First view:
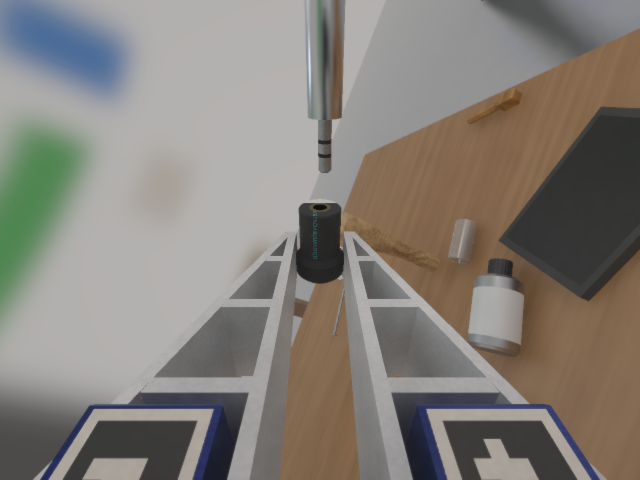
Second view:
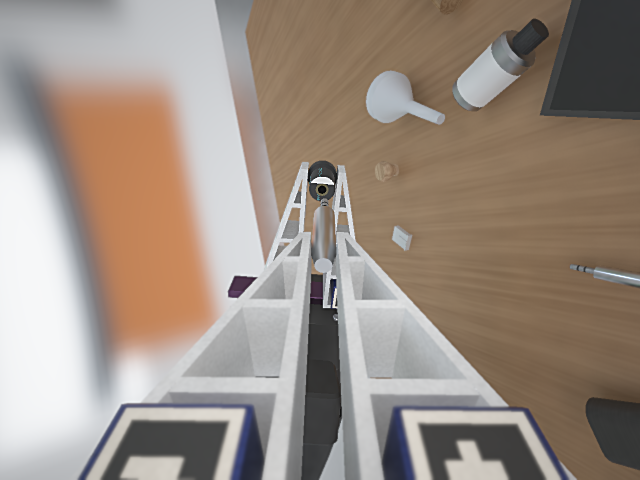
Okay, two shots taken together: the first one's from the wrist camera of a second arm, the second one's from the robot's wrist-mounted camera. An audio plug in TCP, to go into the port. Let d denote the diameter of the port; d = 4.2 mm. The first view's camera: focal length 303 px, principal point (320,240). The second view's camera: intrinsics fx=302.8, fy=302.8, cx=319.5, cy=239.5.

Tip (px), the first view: (324,171)
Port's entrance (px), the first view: (320,207)
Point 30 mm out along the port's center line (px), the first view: (320,95)
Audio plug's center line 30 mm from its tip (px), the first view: (324,39)
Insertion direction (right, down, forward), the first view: [0.00, 0.85, 0.52]
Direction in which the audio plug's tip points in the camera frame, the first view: [0.01, 0.85, 0.52]
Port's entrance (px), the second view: (322,189)
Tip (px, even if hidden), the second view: (324,201)
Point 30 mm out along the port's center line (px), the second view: (321,217)
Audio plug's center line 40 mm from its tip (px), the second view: (323,249)
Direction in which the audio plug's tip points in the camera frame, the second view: [0.02, -0.51, 0.86]
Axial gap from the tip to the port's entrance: 11.2 mm
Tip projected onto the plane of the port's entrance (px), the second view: (324,192)
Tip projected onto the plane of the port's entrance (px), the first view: (324,209)
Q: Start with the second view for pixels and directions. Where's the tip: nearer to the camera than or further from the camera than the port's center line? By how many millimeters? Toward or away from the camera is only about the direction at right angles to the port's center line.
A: Further, 1.2 mm
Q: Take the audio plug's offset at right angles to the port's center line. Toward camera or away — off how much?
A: 1.2 mm away from the camera.
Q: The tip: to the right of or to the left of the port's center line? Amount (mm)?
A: Right, 1.2 mm
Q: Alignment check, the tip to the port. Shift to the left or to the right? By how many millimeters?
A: Left, 1.2 mm
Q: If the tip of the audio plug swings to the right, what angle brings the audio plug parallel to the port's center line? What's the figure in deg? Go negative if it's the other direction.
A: 0
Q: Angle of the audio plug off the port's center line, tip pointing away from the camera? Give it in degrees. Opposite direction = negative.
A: 0
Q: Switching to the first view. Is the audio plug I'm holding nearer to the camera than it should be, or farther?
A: It's nearer than it should be.
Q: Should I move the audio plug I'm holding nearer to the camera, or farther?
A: I should move it farther.
